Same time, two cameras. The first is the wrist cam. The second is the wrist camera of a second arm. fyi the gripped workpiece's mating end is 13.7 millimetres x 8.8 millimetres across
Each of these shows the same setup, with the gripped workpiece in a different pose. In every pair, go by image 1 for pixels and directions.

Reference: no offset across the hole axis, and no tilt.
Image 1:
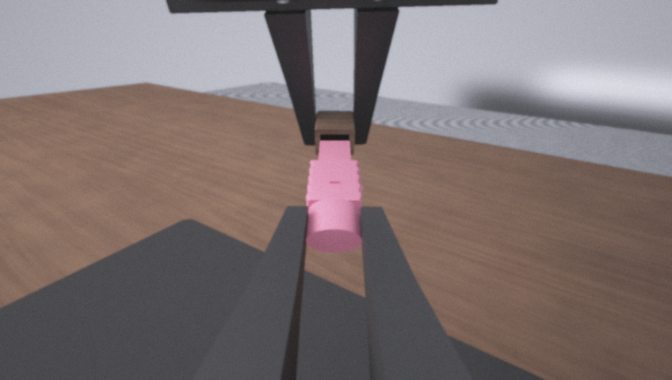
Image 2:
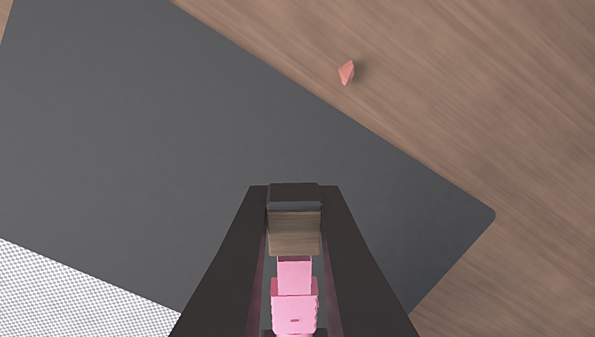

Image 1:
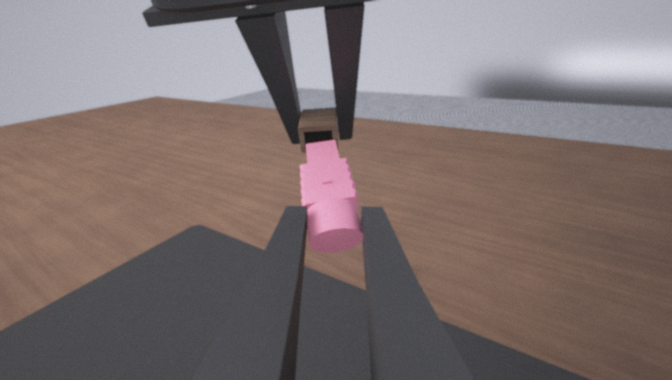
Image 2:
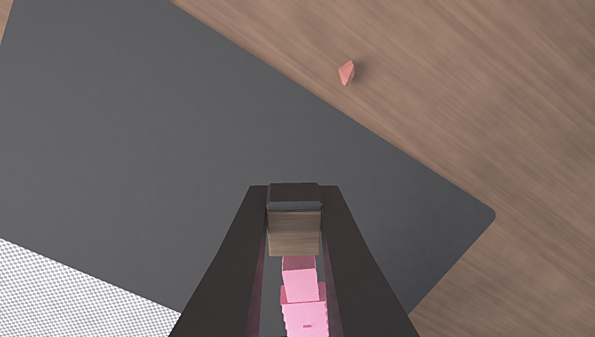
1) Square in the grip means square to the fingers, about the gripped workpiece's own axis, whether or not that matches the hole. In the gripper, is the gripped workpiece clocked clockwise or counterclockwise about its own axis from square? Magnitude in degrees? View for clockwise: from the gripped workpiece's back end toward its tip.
Counterclockwise, 6 degrees
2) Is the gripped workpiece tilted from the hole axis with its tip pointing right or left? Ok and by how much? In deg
Left, 6 degrees
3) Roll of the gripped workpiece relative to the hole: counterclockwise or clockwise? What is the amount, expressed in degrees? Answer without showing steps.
Counterclockwise, 2 degrees
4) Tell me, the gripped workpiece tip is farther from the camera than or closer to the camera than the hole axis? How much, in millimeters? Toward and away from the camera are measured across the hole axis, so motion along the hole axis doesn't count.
Closer, 0.2 mm
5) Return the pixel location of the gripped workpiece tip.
[321, 149]

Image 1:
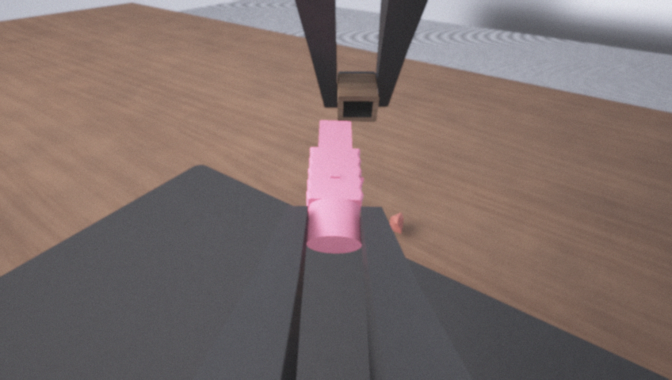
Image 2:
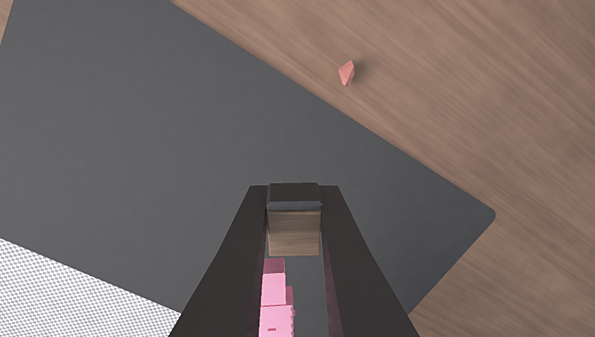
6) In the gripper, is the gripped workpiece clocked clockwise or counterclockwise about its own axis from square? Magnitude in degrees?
Clockwise, 2 degrees
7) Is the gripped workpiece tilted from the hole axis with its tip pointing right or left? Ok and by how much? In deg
0 degrees
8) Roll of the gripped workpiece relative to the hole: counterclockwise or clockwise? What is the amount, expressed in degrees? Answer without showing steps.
Clockwise, 2 degrees
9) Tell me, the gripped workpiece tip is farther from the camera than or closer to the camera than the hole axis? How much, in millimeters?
Farther, 0.3 mm
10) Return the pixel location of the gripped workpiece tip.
[335, 128]

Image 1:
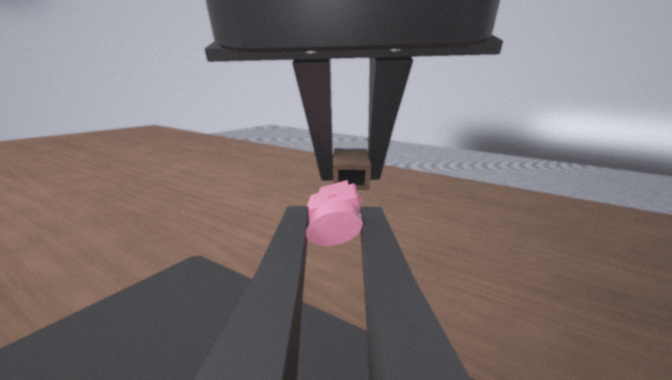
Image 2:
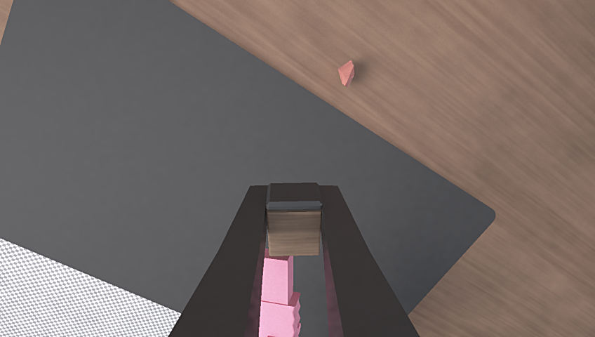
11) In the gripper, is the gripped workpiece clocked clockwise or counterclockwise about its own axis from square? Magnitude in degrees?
Counterclockwise, 16 degrees
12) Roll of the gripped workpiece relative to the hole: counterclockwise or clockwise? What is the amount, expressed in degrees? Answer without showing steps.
Counterclockwise, 16 degrees
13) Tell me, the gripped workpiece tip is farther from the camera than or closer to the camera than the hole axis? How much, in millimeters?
Farther, 2.9 mm
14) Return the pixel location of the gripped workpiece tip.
[336, 192]

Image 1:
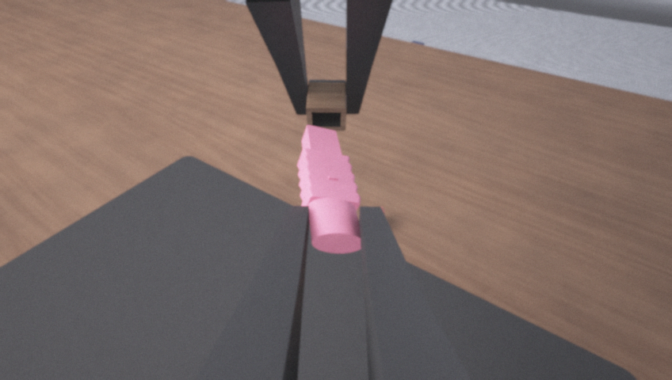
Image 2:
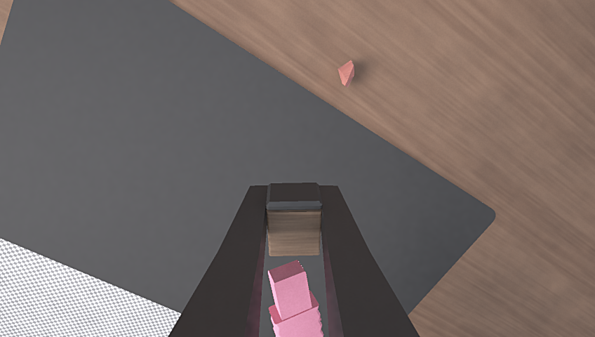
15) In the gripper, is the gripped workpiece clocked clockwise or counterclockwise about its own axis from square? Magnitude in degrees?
Clockwise, 19 degrees
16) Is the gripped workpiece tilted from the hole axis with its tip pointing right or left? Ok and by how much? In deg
Left, 8 degrees
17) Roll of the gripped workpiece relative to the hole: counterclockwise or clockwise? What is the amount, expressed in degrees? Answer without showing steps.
Clockwise, 20 degrees
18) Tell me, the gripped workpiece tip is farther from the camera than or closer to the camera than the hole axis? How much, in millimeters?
Closer, 2.0 mm
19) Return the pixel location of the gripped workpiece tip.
[318, 135]

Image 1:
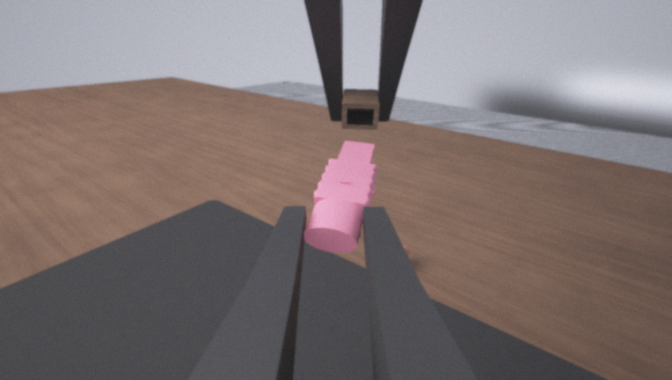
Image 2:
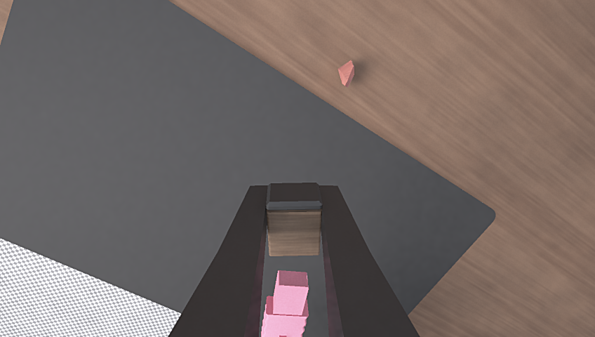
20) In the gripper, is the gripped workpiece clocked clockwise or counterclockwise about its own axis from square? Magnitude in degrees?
Clockwise, 1 degree
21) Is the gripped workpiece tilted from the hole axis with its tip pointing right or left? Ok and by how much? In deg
Right, 9 degrees
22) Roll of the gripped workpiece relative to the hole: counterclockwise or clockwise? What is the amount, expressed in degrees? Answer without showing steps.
Clockwise, 1 degree
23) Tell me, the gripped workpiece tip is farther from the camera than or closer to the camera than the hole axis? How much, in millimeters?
Farther, 5.3 mm
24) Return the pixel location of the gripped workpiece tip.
[359, 150]
